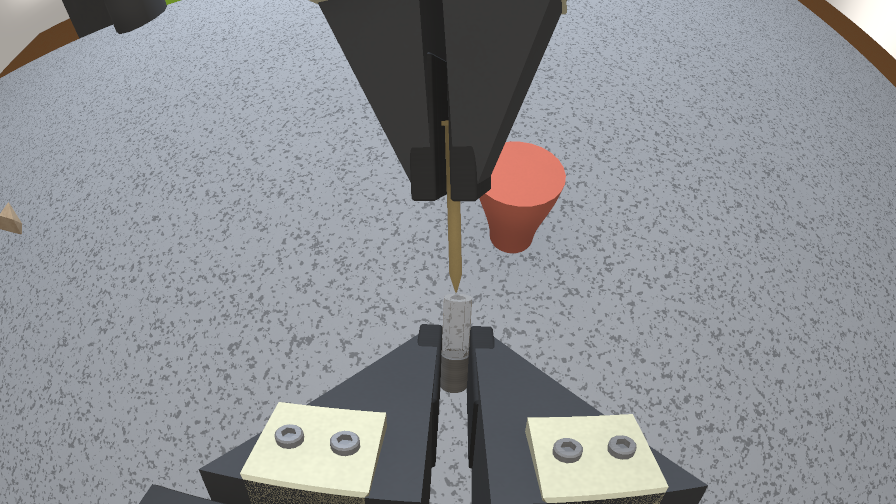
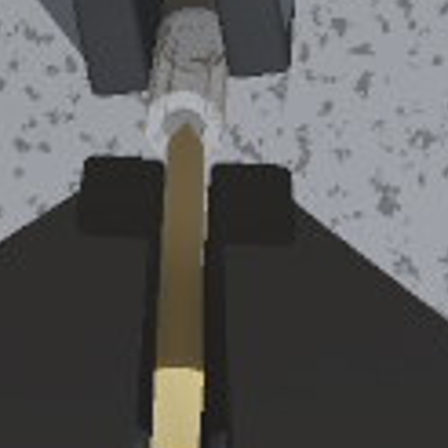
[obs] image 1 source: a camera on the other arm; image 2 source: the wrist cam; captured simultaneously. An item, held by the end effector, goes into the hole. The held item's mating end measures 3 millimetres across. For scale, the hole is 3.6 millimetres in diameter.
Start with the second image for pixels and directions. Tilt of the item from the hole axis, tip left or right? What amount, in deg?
2° left
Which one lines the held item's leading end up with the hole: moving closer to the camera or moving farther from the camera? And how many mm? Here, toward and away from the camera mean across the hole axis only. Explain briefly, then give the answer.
The second image: tip at (185, 123), hole at (183, 126)
The first image: tip at (456, 292), hole at (458, 297)
Let g be the gap along the axis, d the offset away from the second image's camera, and s the offset to the right in the second image
s ≈ 0.2 mm
In the second image it looks -0.2 mm out along the axis: 0.53 g + 0.85 d = -0.2
In the first image it looks 1.2 mm out along the axis: 0.96 g + 0.27 d + 0.08 s = 1.2
Solving: g = 1.6 mm, d = -1.2 mm
Final answer: 1.2 mm farther
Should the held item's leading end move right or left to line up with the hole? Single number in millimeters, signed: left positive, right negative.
+0.2
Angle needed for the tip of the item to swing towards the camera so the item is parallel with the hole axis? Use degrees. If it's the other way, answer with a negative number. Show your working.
Tip at (185, 123)
30 mm back along its center line: (179, 328)
If it were straight, that would be at (155, 361)
The difference has a component of 34.0 px closer to the camera
At about 11.64 px/mm, that's 34.0 / 11.64 = 2.9 mm
Its tail end leans asin(2.9 / 30) = 6° that way, so its tip points farther from the camera
Final answer: +6
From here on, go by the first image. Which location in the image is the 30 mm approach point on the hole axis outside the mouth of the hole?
(463, 169)
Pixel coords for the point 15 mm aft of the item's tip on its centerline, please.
(454, 229)
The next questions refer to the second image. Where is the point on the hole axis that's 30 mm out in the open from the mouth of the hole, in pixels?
(153, 360)
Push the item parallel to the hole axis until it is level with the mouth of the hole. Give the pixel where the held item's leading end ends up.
(187, 113)
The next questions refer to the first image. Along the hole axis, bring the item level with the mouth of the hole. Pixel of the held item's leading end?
(455, 298)
